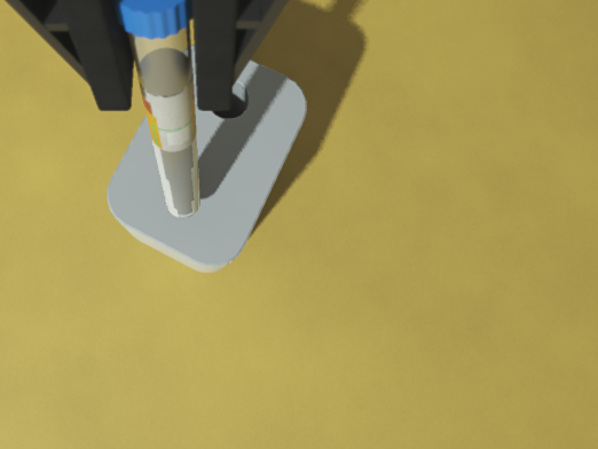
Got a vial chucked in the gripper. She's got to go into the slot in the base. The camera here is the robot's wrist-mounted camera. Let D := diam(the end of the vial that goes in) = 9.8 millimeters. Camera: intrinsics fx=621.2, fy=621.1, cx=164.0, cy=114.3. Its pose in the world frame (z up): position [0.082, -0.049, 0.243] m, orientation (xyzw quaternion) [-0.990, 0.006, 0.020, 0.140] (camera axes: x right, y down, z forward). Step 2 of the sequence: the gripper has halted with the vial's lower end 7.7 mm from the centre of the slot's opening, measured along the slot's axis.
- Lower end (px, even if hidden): (183, 202)
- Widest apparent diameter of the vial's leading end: 30 px
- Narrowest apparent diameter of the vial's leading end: 29 px
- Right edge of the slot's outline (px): (248, 98)
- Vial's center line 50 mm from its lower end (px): (173, 133)
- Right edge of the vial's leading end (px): (198, 202)
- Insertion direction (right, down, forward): [0.04, 0.28, 0.96]
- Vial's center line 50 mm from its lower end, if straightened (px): (180, 169)
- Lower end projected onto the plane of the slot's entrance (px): (183, 206)
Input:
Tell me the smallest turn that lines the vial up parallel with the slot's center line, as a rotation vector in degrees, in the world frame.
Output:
[9, 2, 0]
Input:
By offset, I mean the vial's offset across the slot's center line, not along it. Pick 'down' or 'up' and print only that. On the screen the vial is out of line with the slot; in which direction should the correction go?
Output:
up
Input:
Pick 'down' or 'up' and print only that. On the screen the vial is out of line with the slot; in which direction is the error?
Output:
down
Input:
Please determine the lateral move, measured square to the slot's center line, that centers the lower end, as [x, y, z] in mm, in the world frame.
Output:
[14.5, 33.7, 0.0]
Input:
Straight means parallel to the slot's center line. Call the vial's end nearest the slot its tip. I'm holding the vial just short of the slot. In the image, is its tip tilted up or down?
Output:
Down
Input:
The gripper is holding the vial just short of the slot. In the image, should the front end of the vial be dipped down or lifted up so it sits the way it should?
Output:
up
